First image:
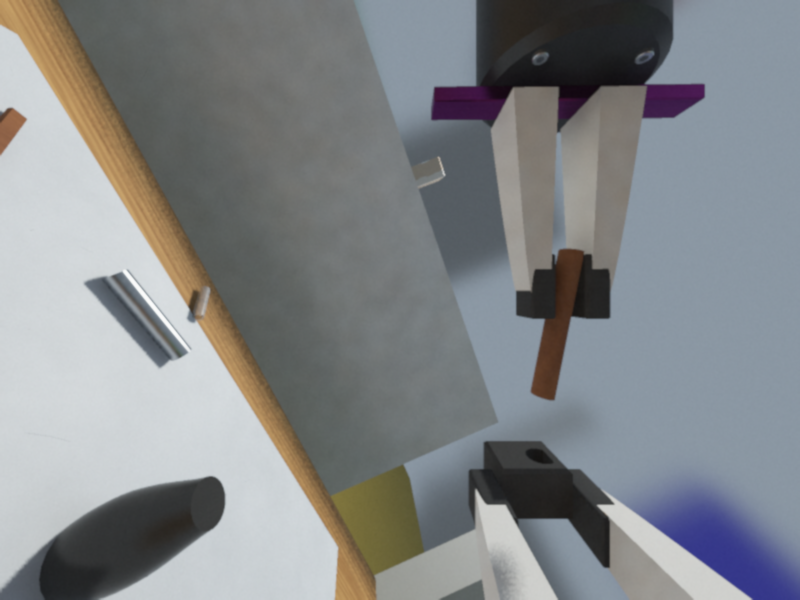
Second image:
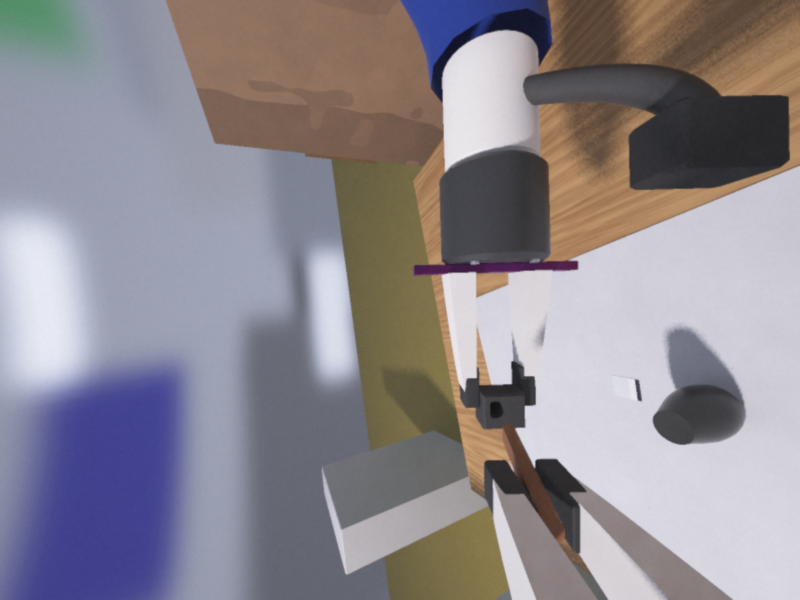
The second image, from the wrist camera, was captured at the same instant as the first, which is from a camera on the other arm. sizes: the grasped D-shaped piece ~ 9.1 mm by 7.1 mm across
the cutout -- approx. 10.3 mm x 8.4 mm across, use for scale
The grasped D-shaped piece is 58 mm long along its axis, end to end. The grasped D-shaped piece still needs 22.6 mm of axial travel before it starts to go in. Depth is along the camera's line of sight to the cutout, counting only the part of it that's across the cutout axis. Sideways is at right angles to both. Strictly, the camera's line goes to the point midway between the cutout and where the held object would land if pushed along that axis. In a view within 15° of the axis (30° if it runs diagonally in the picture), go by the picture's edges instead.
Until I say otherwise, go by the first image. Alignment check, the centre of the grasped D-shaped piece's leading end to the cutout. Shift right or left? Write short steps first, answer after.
Leading end at [542, 395], cutout at [540, 455]
Gap along the axis ≈ 22.6 mm
Pushed straight in, it lands at [543, 453]
Its miss has a component of 3.1 px right
Scale that way ≈ 2.97 px/mm
Offset = 3.1 / 2.97 = 1.0 mm
Final answer: left
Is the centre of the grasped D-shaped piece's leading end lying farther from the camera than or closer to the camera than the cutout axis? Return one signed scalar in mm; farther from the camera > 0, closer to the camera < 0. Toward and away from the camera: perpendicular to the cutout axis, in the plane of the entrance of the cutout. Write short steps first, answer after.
The first image: leading end at [542, 395], cutout at [540, 455]
The second image: leading end at [507, 433], cutout at [495, 409]
Let g be the gap along the axis, d the offset away from the first image's camera, and s the offset to the right in the first image
s ≈ 1.0 mm
In the first image it looks 21.2 mm out along the axis: 0.89 g + 0.46 d = 21.2
In the second image it looks -2.8 mm across the axis (right is positive): -0.91 d - 0.42 s = -2.8
Solving: g = 22.5 mm, d = 2.6 mm
Final answer: 2.6
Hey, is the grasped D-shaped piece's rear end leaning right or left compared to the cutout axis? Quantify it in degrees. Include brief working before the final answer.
Leading end at [542, 395]
50 mm back along its center line: [567, 270]
If it were straight, that would be at [542, 268]
The difference has a component of 25.6 px right
At about 2.93 px/mm, that's 25.6 / 2.93 = 8.7 mm
Its rear end leans asin(8.7 / 50) = 10° that way, so its leading end points left
Final answer: right, 10 degrees
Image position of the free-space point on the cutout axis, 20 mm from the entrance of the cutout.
[539, 404]
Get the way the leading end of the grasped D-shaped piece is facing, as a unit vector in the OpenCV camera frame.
[-0.19, 0.98, 0.01]
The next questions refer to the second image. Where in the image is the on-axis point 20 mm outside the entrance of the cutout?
[509, 427]
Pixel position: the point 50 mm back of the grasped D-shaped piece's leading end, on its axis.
[540, 510]
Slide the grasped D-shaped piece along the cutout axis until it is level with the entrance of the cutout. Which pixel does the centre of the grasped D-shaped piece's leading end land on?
[492, 413]
